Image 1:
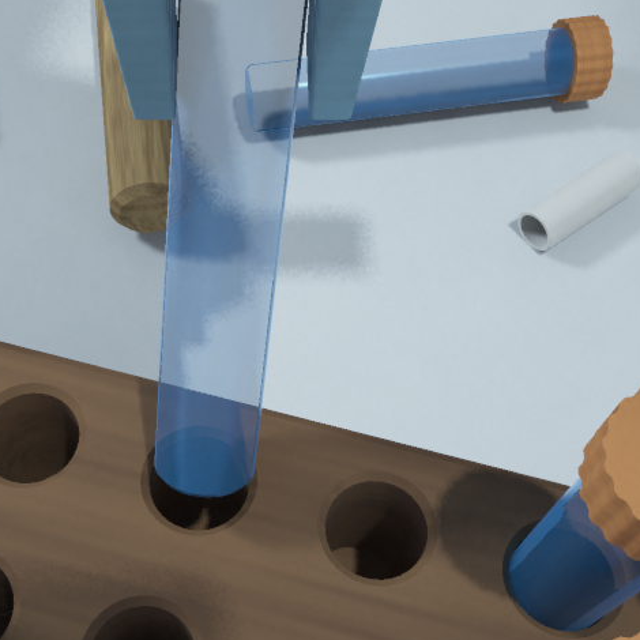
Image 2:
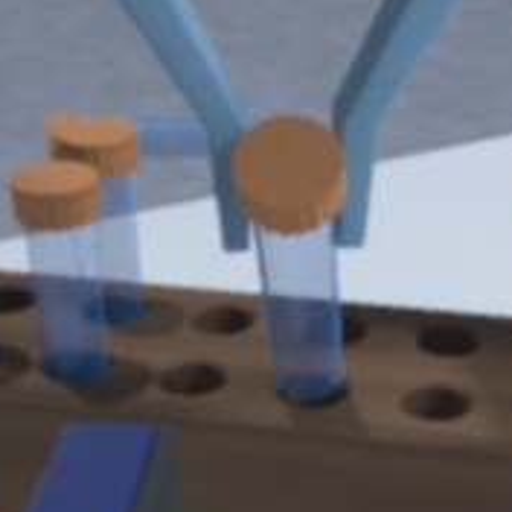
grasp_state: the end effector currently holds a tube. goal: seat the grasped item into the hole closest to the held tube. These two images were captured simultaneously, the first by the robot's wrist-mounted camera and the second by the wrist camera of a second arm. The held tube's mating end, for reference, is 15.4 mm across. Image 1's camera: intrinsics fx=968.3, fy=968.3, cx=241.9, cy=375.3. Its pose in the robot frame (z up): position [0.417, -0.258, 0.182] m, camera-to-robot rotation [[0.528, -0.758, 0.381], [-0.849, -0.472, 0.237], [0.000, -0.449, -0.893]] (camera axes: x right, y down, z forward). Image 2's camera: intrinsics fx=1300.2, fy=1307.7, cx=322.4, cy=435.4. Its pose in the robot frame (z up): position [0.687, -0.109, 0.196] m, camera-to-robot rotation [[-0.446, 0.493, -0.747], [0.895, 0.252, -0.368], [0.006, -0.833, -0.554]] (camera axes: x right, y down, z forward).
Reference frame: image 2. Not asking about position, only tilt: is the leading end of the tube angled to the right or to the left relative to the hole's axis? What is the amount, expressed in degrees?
2° right
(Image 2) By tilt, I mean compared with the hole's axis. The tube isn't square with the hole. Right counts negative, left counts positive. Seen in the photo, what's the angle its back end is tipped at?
2°
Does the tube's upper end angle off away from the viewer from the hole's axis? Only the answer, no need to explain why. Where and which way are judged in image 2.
No
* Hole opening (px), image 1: (199, 479)
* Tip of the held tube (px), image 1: (204, 470)
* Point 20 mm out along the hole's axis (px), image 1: (193, 428)
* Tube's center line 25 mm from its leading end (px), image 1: (216, 324)
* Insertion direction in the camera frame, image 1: [0.00, 0.45, 0.89]
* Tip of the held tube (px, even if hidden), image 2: (308, 372)
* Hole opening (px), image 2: (312, 387)
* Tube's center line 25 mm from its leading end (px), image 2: (303, 321)
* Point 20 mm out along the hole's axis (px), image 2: (312, 310)
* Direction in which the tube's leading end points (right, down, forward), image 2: [0.03, 0.38, 0.92]
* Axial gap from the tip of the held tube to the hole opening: 4.0 mm
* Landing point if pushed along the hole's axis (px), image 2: (308, 387)
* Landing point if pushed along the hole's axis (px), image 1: (205, 479)
